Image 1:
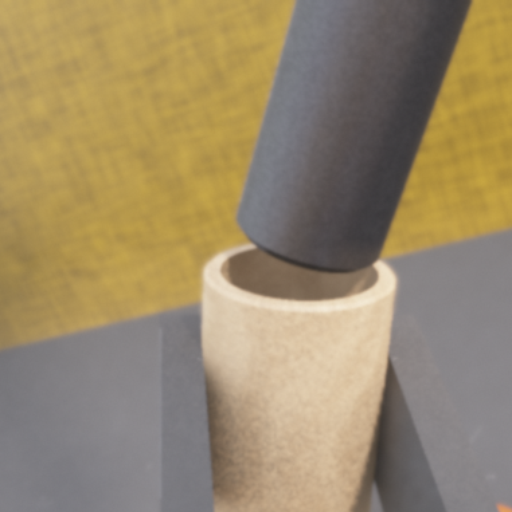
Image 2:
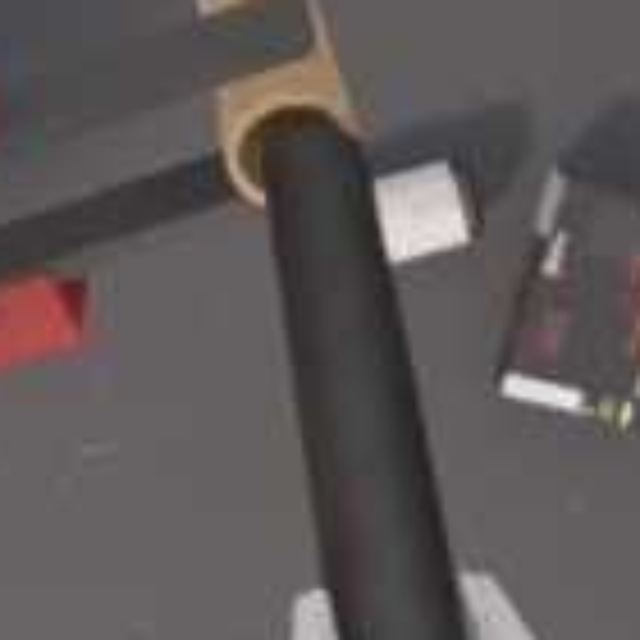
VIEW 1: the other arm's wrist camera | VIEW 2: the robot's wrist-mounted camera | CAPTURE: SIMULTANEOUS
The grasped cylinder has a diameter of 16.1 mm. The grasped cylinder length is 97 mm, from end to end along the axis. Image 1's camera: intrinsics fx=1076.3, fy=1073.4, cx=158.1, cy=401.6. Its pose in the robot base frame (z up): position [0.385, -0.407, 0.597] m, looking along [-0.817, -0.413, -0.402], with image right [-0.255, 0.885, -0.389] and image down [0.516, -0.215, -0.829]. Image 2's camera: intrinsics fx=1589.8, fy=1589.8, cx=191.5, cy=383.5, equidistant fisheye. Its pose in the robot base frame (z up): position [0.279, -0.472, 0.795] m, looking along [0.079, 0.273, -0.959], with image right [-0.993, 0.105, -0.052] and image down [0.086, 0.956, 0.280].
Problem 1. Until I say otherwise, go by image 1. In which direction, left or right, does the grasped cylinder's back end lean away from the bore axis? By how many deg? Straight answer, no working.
Right, 13°
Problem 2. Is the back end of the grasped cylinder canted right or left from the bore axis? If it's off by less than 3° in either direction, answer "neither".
Right
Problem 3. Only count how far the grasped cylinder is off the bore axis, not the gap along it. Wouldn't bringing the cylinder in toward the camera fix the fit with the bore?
Yes
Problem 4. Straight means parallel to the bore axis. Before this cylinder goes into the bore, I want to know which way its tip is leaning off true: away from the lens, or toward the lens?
Away from the lens
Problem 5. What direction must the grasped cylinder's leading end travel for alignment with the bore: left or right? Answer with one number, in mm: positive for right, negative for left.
0
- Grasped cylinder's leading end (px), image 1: (305, 243)
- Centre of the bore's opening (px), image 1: (299, 271)
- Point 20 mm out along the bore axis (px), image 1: (311, 80)
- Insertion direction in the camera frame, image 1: [0.00, 0.88, 0.47]
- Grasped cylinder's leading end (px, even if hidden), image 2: (313, 159)
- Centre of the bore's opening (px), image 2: (293, 153)
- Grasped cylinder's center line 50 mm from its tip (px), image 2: (362, 426)
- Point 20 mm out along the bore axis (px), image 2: (310, 224)
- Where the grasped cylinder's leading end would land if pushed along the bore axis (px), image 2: (311, 152)
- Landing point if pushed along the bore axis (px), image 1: (304, 262)
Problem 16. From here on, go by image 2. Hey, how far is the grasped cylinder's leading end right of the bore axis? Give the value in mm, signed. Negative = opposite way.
3
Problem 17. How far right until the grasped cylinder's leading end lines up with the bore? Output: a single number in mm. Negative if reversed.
-3
